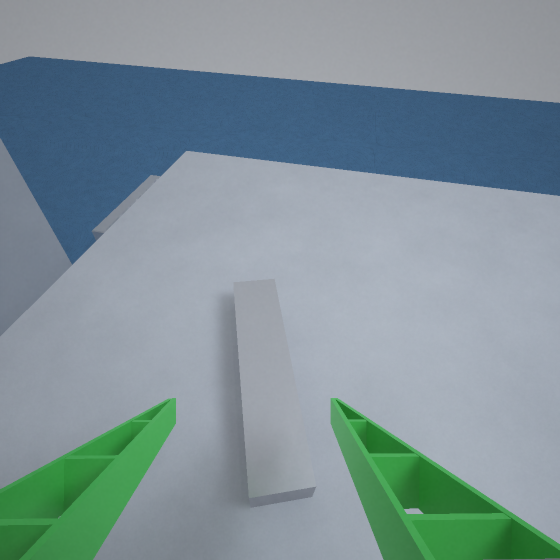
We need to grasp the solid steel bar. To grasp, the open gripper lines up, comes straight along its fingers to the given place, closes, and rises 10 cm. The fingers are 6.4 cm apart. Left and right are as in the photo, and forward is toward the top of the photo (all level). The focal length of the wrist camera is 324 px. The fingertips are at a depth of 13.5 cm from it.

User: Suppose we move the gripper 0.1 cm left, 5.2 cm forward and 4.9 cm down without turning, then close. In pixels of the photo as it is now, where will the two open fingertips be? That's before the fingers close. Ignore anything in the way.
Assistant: (208, 362) and (310, 362)

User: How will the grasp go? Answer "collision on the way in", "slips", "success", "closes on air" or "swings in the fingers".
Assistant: success
